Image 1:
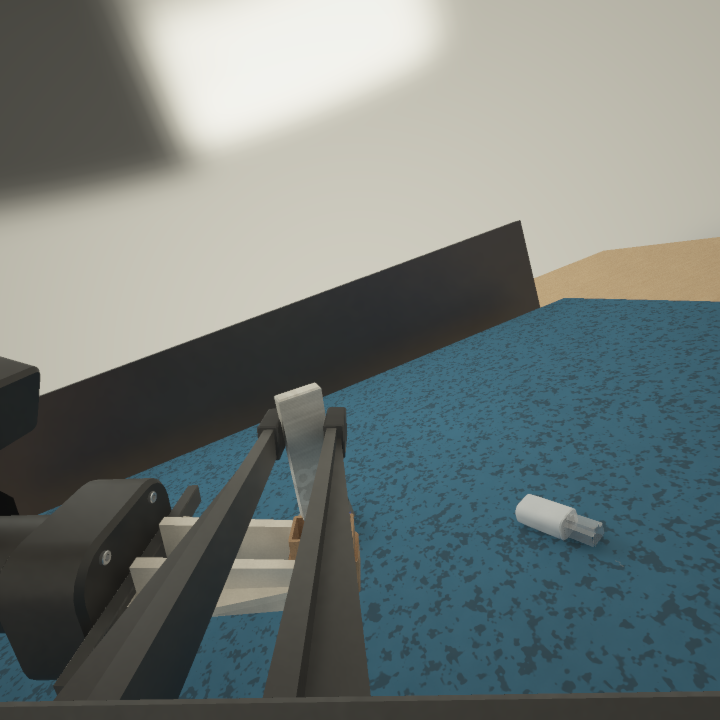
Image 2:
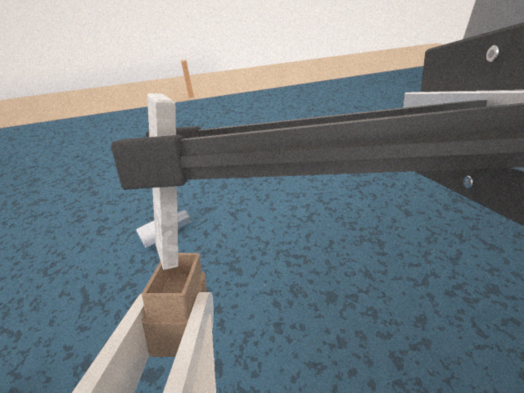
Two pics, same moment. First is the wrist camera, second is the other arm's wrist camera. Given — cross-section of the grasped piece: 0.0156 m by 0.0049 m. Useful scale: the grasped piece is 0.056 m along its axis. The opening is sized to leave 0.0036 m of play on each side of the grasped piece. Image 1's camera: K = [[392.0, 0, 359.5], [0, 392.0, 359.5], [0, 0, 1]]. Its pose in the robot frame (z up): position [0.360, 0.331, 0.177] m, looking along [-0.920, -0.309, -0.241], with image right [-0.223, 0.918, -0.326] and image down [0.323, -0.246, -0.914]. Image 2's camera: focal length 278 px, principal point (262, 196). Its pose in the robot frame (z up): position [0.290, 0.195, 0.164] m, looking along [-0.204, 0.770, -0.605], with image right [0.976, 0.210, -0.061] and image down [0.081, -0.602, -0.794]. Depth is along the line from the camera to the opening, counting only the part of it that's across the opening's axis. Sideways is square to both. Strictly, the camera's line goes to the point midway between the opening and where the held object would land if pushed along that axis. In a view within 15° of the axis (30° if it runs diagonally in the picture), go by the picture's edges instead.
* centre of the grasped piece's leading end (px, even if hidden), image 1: (320, 509)
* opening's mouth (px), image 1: (322, 527)
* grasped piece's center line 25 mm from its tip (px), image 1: (311, 460)
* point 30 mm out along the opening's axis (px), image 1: (314, 463)
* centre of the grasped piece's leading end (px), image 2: (166, 256)
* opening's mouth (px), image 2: (173, 272)
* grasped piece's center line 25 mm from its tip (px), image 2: (164, 194)
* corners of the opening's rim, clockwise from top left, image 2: (167, 254), (196, 254), (181, 293), (145, 293)
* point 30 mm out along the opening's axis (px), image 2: (163, 198)
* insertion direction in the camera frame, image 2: [0.00, 0.93, 0.37]
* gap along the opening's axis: 7 mm
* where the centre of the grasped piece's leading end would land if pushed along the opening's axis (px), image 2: (168, 272)
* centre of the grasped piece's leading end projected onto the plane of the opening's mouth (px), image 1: (322, 523)
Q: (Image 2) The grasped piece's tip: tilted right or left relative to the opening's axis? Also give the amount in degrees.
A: 5° left
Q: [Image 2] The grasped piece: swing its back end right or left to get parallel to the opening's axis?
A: left
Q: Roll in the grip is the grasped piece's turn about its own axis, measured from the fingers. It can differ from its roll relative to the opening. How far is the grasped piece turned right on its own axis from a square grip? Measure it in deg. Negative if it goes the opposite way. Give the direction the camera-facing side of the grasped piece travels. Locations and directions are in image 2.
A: 29
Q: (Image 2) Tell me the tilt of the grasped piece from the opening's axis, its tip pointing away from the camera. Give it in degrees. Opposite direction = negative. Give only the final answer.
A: 4
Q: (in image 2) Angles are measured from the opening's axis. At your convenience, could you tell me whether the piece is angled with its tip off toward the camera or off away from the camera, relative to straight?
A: Away
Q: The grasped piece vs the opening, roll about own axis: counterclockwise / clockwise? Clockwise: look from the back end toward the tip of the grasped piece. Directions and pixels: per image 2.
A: counterclockwise
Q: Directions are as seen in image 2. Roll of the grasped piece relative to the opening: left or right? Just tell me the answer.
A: right
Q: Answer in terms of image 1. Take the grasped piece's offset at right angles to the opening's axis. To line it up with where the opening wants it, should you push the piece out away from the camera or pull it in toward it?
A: Pull in
